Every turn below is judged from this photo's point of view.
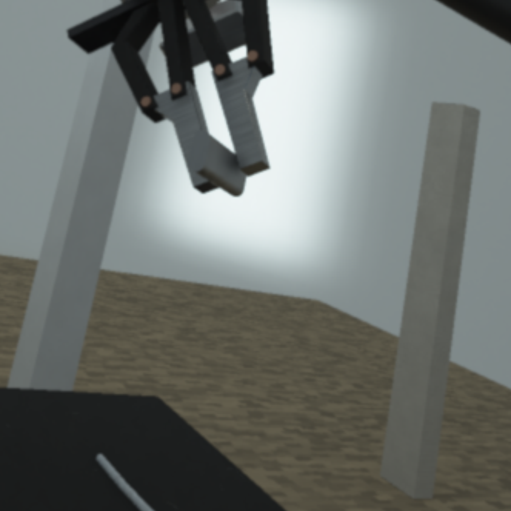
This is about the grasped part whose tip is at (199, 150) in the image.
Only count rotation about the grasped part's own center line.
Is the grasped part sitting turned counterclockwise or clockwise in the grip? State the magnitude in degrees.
Clockwise, 29.2°
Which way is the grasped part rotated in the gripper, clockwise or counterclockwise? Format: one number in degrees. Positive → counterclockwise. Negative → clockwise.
-29.2
